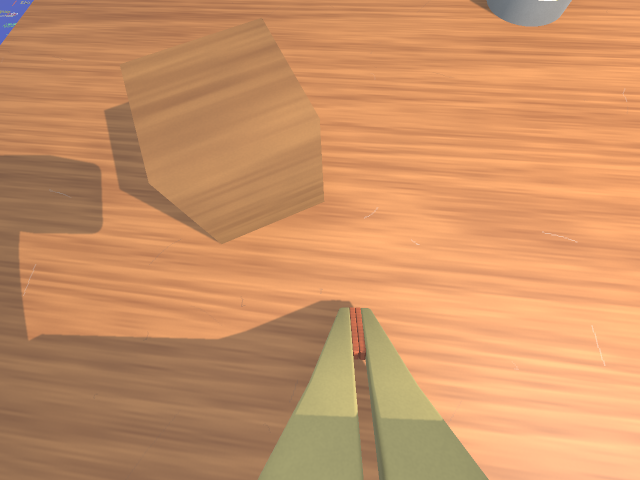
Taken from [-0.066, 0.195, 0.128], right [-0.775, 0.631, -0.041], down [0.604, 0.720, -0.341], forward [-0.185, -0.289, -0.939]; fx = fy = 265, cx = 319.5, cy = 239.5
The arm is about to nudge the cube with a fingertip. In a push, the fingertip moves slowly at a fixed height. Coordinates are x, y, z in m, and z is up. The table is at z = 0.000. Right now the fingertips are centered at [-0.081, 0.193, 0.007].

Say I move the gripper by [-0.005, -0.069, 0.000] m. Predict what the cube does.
It slides along with almost no turn.

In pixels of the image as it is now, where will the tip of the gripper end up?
[272, 199]

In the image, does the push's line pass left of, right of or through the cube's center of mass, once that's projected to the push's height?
Through it

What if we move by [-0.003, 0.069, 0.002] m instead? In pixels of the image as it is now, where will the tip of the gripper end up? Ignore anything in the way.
[490, 459]
